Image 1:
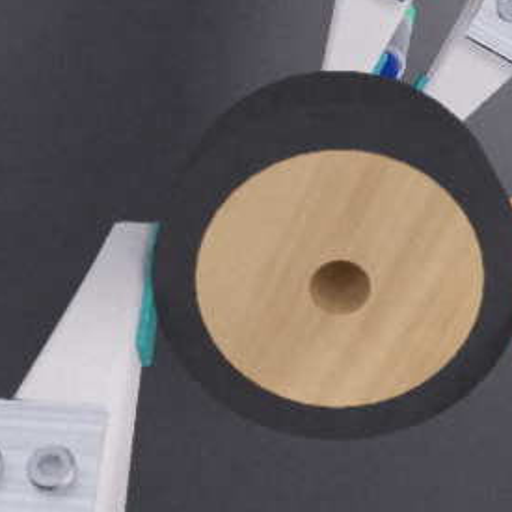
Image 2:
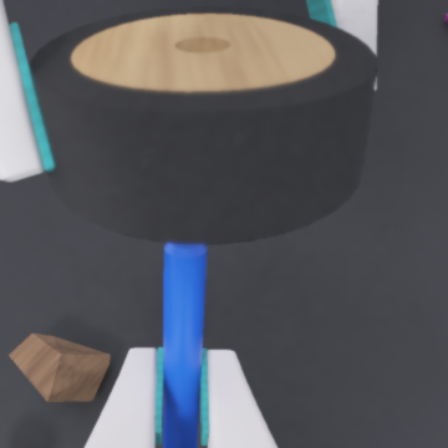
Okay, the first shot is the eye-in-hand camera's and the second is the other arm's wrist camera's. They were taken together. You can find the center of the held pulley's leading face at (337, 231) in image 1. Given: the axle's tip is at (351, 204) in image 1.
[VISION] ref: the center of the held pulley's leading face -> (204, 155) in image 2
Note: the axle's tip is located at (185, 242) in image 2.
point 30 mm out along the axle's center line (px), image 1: (324, 322)
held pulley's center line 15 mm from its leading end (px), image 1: (339, 281)
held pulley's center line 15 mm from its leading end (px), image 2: (203, 56)
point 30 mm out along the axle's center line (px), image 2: (191, 55)
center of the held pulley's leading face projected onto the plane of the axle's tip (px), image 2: (200, 254)
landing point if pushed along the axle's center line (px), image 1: (351, 176)
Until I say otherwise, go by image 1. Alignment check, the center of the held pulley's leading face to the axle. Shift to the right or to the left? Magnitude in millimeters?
right, 1.0 mm
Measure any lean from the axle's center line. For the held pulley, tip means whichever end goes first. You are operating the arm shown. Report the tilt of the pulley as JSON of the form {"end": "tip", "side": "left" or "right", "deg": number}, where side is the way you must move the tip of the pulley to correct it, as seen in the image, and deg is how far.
{"end": "tip", "side": "right", "deg": 6}
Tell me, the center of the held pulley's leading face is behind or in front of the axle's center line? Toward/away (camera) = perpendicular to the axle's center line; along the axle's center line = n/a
in front
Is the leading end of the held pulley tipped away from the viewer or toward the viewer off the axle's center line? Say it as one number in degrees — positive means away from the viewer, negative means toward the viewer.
9
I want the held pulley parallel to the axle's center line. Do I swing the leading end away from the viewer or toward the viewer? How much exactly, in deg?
toward, 9°
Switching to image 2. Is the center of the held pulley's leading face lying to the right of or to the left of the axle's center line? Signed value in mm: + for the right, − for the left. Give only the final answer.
2.4
